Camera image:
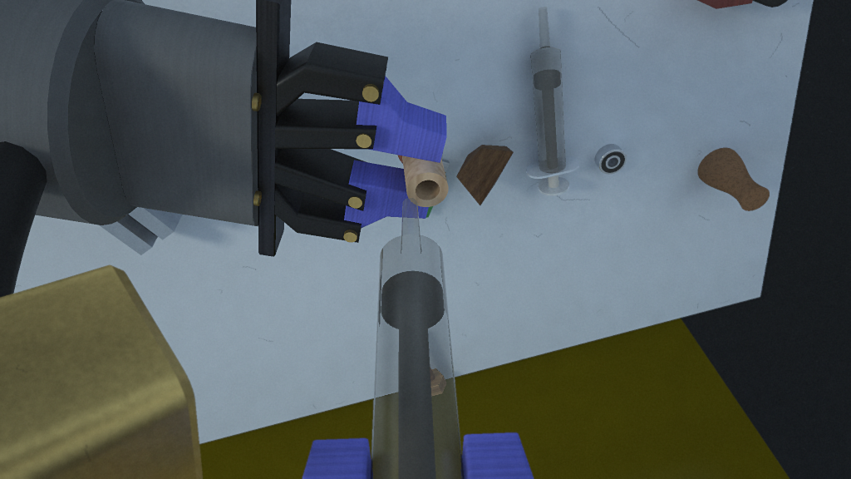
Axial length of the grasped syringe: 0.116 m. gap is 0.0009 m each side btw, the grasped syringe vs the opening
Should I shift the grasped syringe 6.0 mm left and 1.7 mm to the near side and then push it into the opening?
Not yet. That move goes the wrong way. Tilt the grasped syringe's tail end 4° right, pivoting on its leading end. Move the grasped syringe 6.0 mm right and 1.7 mm to the near side. Then slide it straight in.
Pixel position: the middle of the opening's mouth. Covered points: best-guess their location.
(427, 190)
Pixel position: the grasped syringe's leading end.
(410, 203)
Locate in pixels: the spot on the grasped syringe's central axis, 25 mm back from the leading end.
(411, 259)
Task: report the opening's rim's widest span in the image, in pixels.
24
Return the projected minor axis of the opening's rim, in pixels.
20
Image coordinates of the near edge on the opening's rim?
(426, 180)
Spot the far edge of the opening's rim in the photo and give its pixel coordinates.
(428, 200)
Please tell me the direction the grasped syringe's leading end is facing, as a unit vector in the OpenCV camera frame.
[-0.04, -0.65, 0.76]
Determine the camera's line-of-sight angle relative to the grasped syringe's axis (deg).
37
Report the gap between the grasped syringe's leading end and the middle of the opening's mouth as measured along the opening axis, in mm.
3.1
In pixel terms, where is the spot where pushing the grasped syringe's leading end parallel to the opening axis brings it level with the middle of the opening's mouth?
(409, 197)
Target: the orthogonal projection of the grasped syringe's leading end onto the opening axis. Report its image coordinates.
(428, 196)
